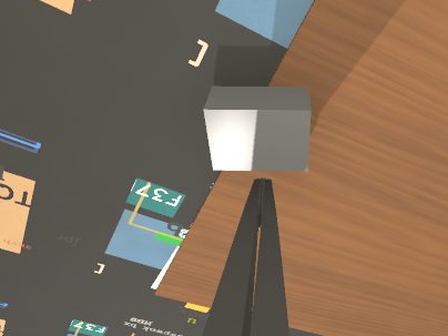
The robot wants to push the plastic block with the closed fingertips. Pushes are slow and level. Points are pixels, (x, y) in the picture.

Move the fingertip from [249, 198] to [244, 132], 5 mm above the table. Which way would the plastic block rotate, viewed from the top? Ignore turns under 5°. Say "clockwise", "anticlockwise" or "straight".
clockwise

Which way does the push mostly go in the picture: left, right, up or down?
up
